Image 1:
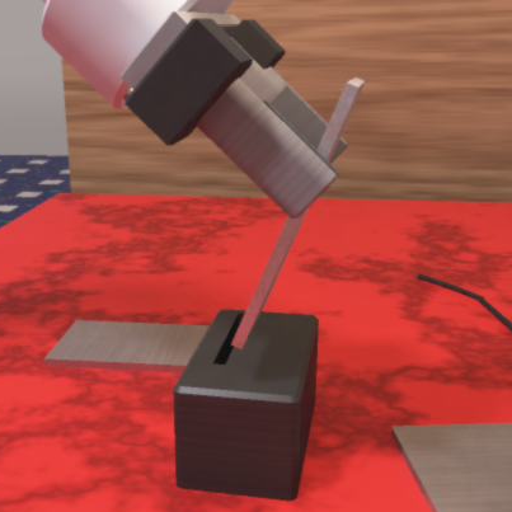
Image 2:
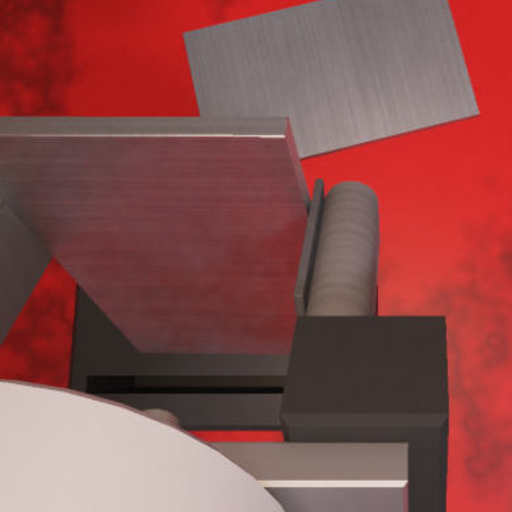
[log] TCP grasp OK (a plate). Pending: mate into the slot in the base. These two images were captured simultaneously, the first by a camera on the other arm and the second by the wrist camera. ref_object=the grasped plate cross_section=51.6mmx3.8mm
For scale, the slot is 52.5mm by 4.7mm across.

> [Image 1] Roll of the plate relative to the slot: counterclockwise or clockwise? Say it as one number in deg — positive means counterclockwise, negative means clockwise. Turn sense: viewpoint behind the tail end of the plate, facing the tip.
-1
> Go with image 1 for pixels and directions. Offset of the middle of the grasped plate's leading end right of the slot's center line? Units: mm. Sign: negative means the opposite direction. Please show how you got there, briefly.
Tip at (249, 322), slot at (232, 336)
Gap along the axis ≈ 13.6 mm
Pushed straight in, it lands at (249, 357)
Its miss has a component of 17.2 px right
Scale that way ≈ 2.67 px/mm
Offset = 17.2 / 2.67 = 6.4 mm
=> +6.4
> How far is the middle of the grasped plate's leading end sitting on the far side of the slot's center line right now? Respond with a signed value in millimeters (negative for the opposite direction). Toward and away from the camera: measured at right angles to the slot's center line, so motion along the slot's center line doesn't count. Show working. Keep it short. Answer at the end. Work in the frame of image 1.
Image 1: tip at (249, 322), slot at (232, 336)
Image 2: tip at (245, 347), slot at (186, 384)
Let g be the gap along the axis, d the offset away from image 1's camera, and s the offset to the right in image 1
s ≈ 6.5 mm
In image 1 it looks 5.2 mm out along the axis: 0.93 g + 0.38 d = 5.2
In image 2 it looks -14.7 mm out along the axis: 0.29 g + 0.96 d = -14.7
Solving: g = 13.5 mm, d = -19.4 mm
=> -19.4
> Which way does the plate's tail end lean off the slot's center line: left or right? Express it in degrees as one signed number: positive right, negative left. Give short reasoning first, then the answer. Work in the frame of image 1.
Tip at (249, 322)
50 mm back along its center line: (306, 194)
If it were straight, that would be at (251, 182)
The difference has a component of 55.9 px right
At about 3.01 px/mm, that's 55.9 / 3.01 = 18.6 mm
Its tail end leans asin(18.6 / 50) = 22° that way, so its tip points left
=> +22
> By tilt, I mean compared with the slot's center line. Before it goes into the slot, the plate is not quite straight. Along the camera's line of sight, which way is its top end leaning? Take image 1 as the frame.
Toward the camera
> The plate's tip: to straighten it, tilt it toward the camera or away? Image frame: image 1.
Toward, by 2°.
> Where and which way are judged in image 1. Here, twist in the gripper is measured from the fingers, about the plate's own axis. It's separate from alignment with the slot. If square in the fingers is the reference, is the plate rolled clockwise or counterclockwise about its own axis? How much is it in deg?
1° clockwise
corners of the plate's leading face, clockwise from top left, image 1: (257, 298), (265, 302), (241, 350), (230, 345)
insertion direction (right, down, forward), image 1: [0.01, 0.94, 0.34]
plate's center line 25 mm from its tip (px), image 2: (220, 304)
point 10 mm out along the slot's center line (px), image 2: (174, 386)
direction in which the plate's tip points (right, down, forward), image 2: [0.03, 0.54, 0.84]
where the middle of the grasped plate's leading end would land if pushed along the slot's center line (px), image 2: (256, 346)
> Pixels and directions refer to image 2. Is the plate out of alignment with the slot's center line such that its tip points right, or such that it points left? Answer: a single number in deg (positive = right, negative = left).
+2
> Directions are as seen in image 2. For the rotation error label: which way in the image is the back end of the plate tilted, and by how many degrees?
Left, 2°
